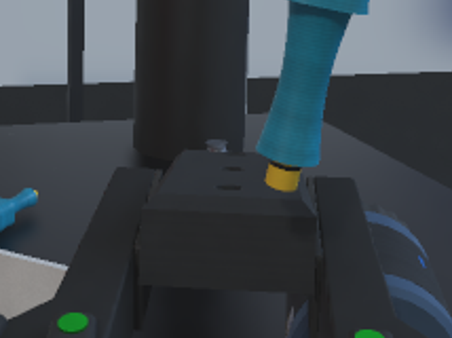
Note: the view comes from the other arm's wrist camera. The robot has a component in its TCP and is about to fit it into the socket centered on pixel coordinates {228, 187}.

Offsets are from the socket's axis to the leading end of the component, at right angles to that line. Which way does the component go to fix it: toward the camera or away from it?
Away from the camera, 33.4 mm.
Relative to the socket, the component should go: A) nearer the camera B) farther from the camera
B
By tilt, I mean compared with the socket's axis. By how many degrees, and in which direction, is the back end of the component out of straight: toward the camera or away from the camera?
9°, toward the camera
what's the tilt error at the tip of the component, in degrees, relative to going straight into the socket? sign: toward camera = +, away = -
-9°
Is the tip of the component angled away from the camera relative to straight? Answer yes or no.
yes
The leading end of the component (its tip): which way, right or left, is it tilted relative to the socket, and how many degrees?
Left, 10°
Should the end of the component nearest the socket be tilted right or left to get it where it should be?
right
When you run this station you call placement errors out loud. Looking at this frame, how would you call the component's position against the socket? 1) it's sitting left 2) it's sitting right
2
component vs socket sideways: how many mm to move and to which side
8.8 mm, left
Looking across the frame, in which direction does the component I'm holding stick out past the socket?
To the right.
